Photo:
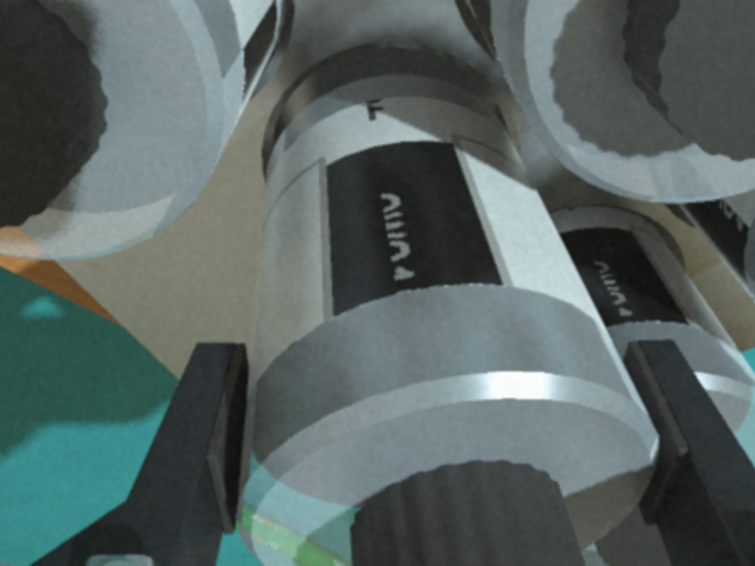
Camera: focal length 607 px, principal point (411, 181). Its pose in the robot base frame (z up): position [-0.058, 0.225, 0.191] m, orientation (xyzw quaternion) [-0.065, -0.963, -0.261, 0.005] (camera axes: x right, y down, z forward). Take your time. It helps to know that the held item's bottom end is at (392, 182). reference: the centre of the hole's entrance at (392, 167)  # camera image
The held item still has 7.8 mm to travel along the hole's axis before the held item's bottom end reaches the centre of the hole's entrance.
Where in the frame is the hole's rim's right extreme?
(512, 164)

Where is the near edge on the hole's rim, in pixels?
(388, 50)

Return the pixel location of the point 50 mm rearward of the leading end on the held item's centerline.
(424, 350)

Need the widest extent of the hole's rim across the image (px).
242 px

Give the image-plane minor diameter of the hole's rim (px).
212 px

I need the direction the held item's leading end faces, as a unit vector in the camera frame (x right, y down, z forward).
[-0.14, -0.59, 0.79]

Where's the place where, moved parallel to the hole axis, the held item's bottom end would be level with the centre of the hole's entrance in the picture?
(392, 166)

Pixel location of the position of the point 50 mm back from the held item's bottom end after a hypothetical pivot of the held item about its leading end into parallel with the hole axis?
(397, 329)

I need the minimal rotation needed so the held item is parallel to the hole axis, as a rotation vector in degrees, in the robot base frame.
[7, 5, 0]

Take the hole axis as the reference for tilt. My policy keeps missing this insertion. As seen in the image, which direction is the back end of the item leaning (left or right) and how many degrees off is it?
Right, 5 degrees

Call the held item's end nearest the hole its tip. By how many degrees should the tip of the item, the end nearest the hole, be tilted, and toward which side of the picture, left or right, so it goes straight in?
5° to the right

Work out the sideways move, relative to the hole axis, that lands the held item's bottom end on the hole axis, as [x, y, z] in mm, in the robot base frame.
[0.0, 0.2, 0.0]

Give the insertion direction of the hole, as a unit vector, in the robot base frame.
[0.00, 0.00, -1.00]

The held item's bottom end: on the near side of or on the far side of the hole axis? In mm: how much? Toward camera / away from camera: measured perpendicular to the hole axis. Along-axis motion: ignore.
Near side, 0.3 mm

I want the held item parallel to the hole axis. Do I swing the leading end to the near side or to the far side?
Far side
